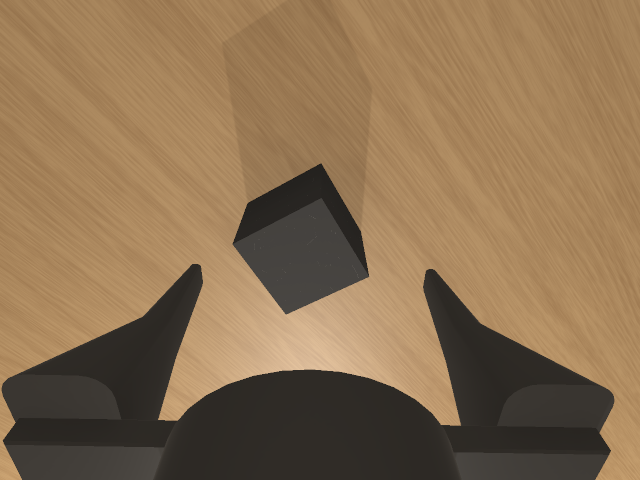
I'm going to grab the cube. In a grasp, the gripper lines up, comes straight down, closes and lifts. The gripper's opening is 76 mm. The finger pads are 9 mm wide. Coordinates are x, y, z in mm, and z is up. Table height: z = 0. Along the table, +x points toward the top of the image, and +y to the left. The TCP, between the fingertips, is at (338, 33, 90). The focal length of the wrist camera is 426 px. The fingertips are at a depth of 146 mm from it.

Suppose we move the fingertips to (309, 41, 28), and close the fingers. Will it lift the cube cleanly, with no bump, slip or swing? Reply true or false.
true
